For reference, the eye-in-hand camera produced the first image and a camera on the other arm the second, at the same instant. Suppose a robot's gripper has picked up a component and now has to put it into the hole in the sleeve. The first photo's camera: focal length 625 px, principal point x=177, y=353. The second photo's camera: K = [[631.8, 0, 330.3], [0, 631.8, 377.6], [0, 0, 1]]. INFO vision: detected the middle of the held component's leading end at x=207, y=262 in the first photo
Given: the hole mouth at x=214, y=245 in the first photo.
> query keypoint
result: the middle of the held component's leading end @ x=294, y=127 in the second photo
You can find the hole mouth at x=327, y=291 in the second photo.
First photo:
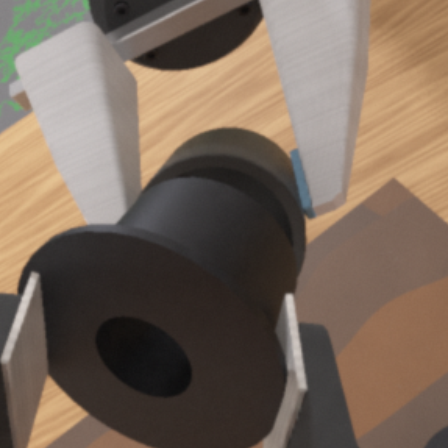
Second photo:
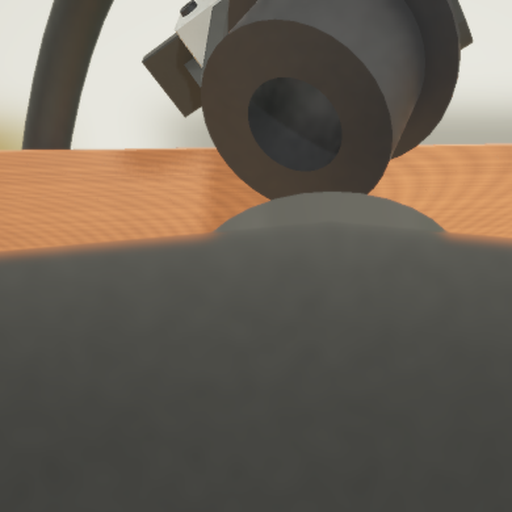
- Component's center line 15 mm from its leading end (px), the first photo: x=176, y=309
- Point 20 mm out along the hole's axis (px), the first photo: x=204, y=275
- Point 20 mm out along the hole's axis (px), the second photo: x=324, y=201
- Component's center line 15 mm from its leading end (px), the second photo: x=320, y=86
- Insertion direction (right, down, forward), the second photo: [0.03, 0.87, -0.49]
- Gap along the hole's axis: 3.21 cm
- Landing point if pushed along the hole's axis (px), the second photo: x=295, y=267
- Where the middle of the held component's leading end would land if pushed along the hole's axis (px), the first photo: x=223, y=215
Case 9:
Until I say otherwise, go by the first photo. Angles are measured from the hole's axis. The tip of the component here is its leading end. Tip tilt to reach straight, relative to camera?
19° away from the camera.
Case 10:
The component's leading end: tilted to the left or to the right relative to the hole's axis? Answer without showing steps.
Right
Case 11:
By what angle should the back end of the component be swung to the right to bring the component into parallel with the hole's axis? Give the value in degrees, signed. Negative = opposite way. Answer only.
+10
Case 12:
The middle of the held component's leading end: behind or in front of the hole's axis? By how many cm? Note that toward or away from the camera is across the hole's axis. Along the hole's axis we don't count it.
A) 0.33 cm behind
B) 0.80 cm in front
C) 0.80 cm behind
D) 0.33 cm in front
B
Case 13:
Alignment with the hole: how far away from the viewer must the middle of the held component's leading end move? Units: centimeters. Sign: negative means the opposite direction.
+0.80
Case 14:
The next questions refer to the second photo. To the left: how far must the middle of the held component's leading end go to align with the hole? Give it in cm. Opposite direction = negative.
-0.50
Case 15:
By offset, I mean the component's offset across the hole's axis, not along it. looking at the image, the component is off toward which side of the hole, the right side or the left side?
the left side
